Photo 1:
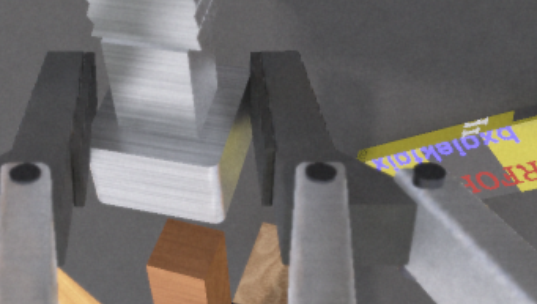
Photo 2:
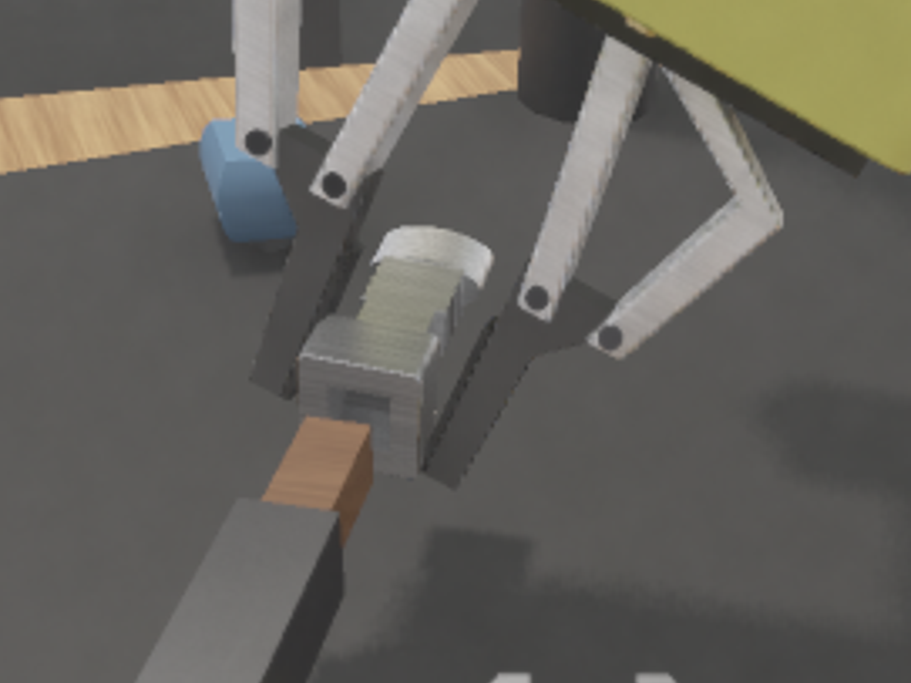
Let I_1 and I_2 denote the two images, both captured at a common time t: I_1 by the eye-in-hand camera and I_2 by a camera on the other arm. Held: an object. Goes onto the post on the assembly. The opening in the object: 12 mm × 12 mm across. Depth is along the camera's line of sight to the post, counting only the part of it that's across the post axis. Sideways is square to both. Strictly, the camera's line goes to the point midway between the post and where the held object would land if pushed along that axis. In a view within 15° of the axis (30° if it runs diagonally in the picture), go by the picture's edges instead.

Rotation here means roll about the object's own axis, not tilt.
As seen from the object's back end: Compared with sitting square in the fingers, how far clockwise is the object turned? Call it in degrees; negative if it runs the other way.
+17
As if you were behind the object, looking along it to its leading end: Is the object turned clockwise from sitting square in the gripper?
yes
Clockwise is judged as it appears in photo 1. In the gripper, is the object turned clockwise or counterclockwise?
clockwise
